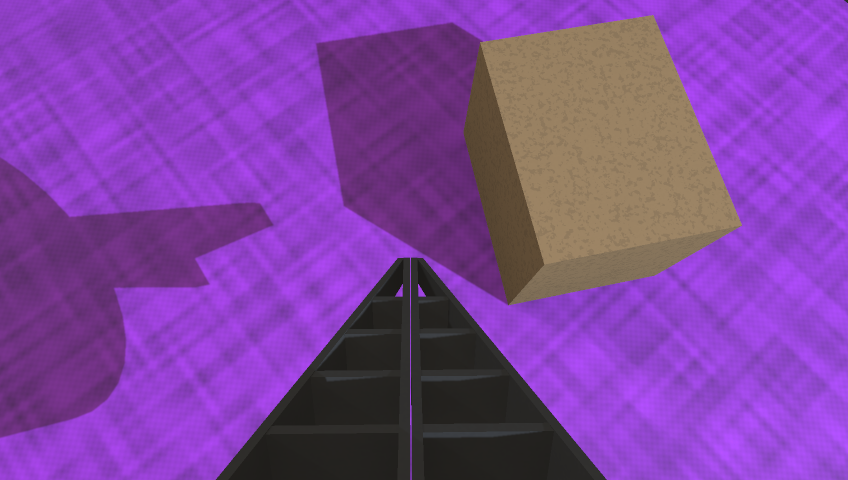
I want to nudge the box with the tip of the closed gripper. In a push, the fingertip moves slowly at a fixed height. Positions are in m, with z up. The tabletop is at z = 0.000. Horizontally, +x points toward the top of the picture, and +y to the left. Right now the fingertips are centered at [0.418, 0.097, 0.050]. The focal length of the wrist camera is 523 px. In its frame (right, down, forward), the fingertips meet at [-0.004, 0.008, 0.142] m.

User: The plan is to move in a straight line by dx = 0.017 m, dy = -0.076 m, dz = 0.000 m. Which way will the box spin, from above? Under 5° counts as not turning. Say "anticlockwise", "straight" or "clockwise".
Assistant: anticlockwise

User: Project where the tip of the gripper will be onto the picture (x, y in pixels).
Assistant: [678, 213]

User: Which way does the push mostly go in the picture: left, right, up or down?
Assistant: right

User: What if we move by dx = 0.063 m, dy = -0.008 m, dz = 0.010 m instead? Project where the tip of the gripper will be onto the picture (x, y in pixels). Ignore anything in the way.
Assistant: [440, 50]

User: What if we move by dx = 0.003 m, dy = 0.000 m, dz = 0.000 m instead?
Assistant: [410, 260]

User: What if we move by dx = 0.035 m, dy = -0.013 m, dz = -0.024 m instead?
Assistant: [451, 188]

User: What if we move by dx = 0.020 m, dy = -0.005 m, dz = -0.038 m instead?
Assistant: [425, 244]

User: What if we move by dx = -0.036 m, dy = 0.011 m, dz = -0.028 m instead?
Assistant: [374, 408]

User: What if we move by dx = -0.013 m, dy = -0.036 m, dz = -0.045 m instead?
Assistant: [514, 341]
